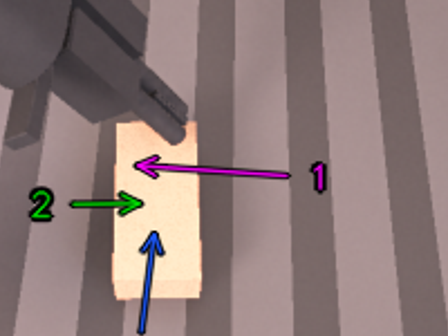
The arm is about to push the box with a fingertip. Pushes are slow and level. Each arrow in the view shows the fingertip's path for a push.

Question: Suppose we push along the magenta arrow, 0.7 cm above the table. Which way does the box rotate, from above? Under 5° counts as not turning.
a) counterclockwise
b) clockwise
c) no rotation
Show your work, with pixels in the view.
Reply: The push goes from (287, 175) to (138, 165).
In the view, it goes mostly left.
The center of mass is at (157, 208).
The push's line passes above the center of mass.
Pushing left, above the center of mass, turns it counterclockwise.
Answer: a
